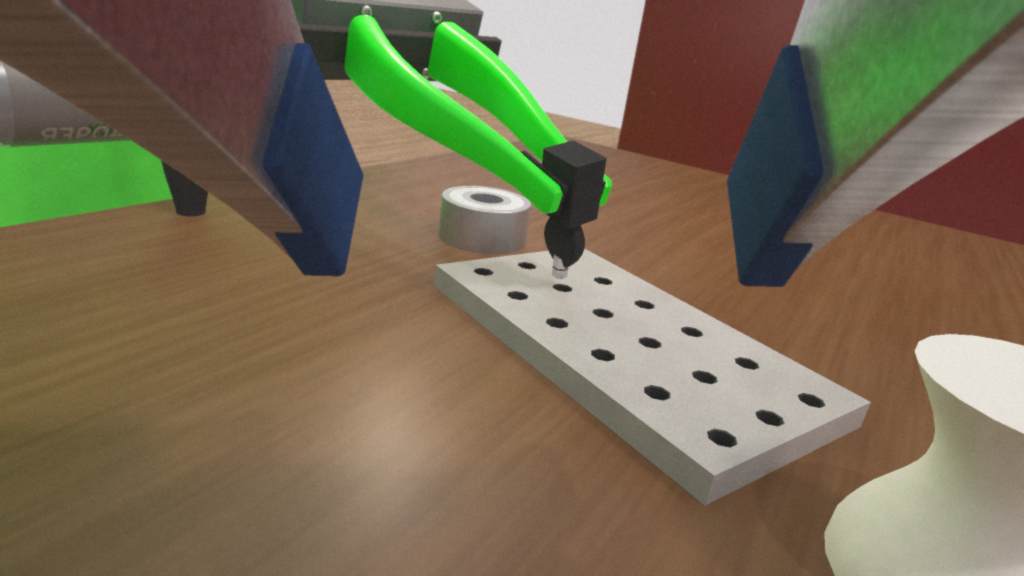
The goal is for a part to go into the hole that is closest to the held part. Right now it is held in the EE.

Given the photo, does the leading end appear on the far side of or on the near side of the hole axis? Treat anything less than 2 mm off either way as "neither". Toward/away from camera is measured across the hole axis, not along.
neither
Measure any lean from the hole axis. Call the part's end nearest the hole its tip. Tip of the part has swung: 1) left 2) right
2
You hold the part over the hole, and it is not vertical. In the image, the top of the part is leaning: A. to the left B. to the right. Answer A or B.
A
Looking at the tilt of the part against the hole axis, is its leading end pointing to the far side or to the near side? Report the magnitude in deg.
13° to the far side
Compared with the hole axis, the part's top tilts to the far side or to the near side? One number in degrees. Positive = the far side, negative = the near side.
-13
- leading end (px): (559, 274)
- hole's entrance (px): (562, 287)
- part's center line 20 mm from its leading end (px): (565, 227)
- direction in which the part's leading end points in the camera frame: [-0.06, 0.81, 0.59]
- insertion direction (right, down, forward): [-0.13, 0.91, 0.39]
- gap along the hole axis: 5 mm
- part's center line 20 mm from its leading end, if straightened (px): (568, 222)
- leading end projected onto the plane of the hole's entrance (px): (557, 286)
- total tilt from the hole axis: 13°
